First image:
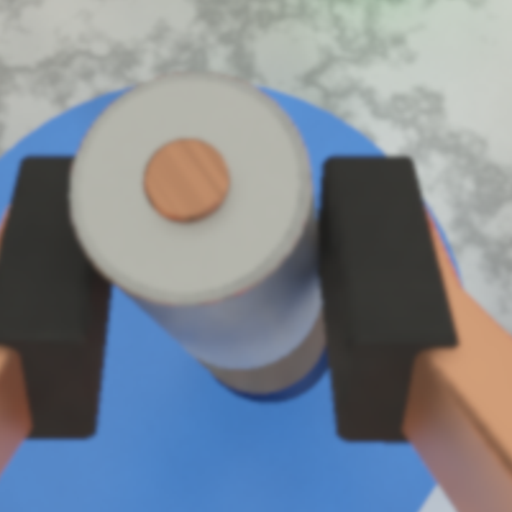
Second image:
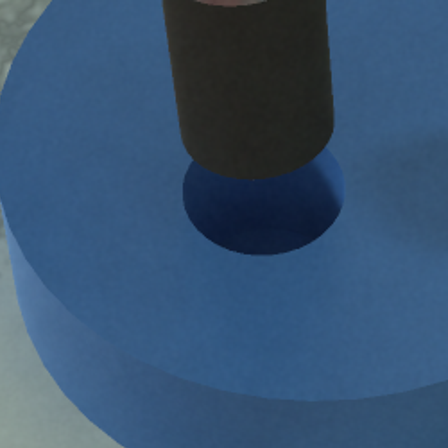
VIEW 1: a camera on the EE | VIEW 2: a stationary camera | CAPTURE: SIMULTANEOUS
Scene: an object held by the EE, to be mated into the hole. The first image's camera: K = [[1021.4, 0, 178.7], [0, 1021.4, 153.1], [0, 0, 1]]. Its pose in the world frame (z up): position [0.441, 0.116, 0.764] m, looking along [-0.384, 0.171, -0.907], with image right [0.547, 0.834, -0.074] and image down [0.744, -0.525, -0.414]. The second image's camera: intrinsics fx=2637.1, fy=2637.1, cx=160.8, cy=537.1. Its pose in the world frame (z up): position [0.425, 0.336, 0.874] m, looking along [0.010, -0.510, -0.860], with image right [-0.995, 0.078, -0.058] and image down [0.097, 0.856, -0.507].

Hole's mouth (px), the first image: (267, 333)
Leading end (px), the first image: (258, 323)
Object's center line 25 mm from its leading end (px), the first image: (240, 287)
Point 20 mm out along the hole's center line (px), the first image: (267, 293)
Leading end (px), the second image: (257, 126)
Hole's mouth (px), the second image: (263, 189)
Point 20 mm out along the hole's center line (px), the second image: (259, 81)
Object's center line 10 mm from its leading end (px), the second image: (250, 63)
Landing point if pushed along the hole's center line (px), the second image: (259, 179)
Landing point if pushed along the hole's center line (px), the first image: (259, 341)

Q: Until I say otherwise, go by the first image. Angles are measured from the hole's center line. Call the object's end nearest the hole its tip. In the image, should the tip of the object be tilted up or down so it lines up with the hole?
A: down

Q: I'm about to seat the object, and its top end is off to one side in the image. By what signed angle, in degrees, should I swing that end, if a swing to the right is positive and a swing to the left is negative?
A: 5°

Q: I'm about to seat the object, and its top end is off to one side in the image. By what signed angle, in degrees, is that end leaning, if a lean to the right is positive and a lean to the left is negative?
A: -5°

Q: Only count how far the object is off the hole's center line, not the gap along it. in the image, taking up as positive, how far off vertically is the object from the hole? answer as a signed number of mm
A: -1 mm

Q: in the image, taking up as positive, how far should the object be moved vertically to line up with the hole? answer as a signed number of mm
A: +1 mm

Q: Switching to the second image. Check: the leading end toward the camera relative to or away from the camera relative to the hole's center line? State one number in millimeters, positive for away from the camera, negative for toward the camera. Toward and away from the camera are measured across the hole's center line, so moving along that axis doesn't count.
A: 2

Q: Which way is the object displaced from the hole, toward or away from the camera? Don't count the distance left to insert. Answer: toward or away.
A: away

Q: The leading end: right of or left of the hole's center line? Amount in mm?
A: 0 mm

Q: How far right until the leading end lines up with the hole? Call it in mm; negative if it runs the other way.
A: 0
